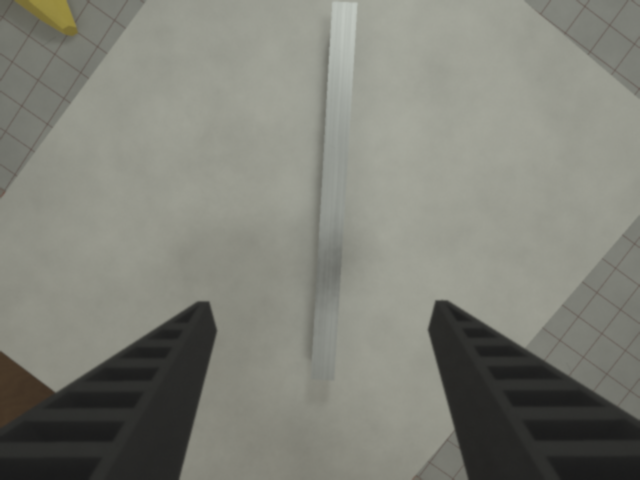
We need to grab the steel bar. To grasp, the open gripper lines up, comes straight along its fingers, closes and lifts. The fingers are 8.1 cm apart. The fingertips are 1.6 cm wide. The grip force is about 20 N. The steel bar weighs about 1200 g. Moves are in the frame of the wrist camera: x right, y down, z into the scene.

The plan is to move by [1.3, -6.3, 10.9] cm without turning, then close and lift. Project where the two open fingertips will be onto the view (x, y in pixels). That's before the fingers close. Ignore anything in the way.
[283, 192] and [395, 191]

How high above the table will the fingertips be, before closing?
3.6 cm

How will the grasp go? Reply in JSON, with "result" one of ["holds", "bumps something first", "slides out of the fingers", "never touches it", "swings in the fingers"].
{"result": "never touches it"}
